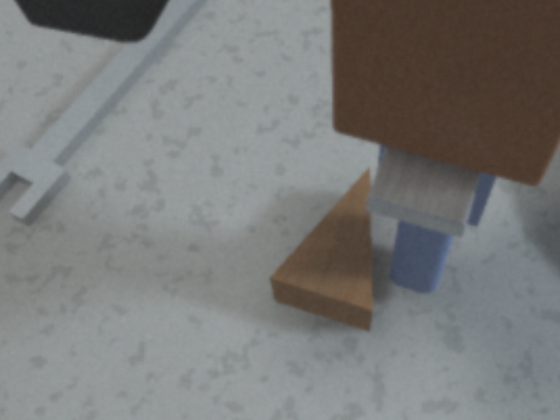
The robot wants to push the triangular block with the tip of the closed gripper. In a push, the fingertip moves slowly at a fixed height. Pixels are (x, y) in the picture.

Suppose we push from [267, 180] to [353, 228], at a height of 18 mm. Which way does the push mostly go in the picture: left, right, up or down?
right

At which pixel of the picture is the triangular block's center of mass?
[338, 261]

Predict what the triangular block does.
It slides, and turns clockwise by about 35° (seen from above).
